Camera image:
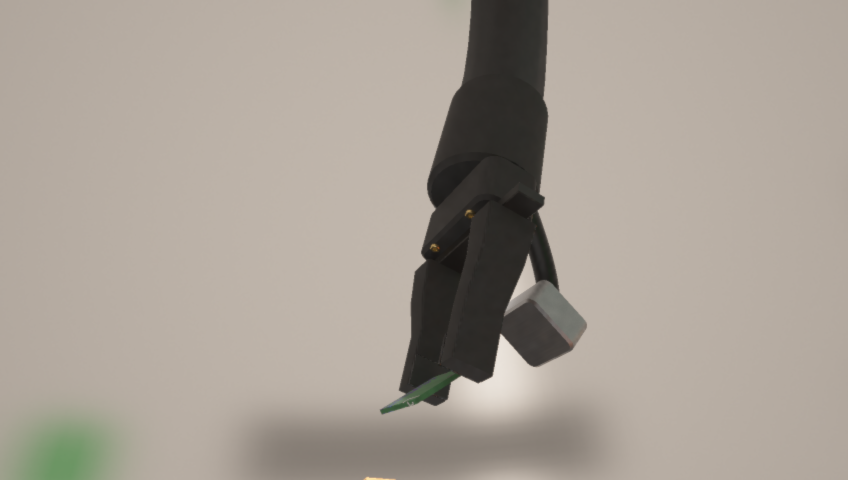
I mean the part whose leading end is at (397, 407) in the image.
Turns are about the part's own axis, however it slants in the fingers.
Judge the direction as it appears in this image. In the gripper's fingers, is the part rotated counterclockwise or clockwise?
Clockwise
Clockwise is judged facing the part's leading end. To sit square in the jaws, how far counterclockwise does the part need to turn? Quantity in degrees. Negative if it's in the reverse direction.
7
